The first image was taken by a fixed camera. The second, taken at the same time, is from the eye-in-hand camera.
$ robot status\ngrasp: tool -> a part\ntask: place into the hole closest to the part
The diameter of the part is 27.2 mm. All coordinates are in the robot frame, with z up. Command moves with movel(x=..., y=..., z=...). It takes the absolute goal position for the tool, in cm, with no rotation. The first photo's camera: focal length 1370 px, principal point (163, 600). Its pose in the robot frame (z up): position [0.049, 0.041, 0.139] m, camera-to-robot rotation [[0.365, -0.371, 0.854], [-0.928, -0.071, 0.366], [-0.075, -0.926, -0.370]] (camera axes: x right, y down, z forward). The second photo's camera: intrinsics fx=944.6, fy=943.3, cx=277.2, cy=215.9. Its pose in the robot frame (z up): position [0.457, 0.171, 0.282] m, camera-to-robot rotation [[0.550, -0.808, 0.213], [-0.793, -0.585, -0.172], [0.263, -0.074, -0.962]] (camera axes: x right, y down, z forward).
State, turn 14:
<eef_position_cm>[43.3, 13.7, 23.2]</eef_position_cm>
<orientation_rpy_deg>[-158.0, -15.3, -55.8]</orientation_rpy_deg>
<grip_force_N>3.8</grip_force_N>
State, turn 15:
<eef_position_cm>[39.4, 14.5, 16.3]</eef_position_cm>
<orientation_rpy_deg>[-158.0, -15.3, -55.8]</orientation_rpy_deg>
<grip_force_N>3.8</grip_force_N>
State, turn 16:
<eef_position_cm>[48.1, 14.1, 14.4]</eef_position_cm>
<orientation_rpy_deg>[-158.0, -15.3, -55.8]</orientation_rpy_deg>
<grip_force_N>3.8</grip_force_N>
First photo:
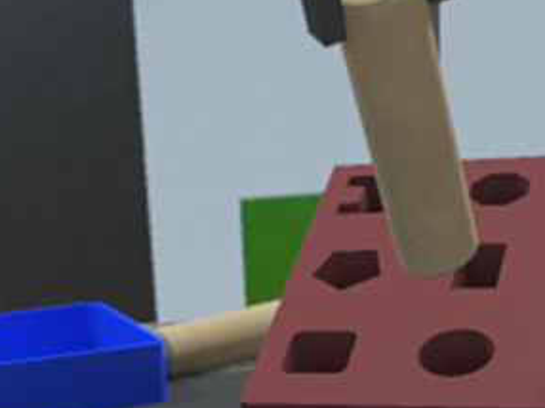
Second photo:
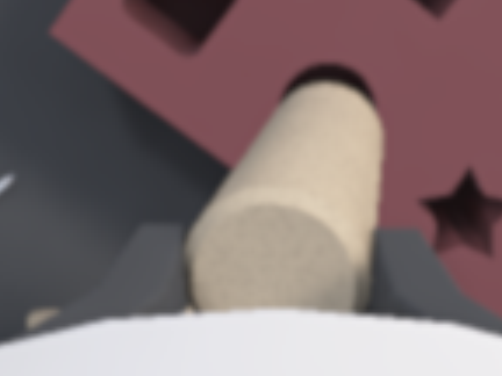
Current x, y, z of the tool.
[48.1, 14.1, 14.4]
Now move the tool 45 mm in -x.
movel(x=43.6, y=14.1, z=14.4)
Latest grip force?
3.8 N
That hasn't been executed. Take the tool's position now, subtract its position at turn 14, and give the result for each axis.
[4.8, 0.4, -8.8]
